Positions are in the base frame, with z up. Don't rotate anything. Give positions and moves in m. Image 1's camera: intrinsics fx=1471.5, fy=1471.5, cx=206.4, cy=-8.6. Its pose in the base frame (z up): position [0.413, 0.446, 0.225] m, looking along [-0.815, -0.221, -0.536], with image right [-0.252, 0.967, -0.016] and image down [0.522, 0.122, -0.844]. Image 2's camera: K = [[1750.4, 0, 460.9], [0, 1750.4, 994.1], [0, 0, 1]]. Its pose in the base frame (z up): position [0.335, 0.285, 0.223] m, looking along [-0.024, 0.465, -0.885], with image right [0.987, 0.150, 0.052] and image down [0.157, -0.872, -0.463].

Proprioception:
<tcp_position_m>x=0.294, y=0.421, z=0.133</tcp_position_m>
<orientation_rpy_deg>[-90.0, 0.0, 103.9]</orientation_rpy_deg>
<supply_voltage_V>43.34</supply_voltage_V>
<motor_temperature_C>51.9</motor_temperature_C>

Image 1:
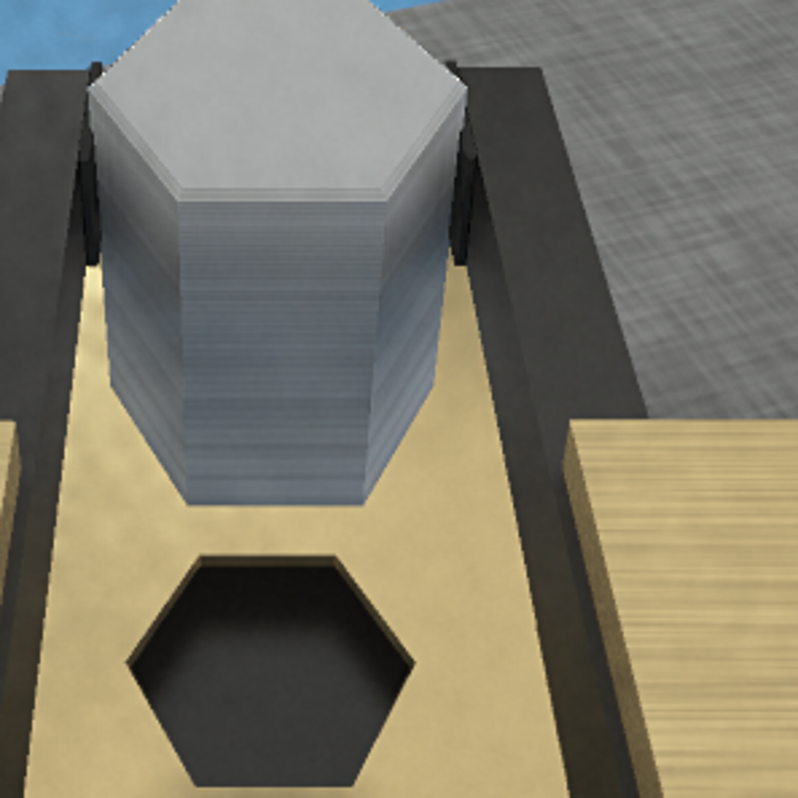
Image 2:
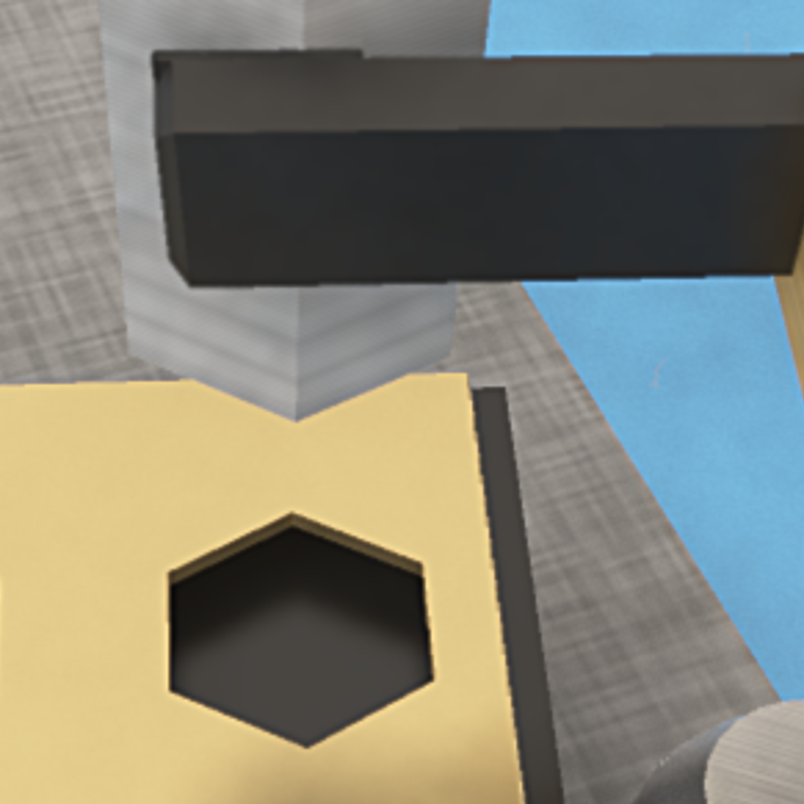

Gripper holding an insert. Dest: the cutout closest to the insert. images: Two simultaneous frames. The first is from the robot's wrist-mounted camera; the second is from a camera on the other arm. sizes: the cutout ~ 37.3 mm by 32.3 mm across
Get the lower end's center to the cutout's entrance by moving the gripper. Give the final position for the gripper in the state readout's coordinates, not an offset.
x=0.294, y=0.421, z=0.083
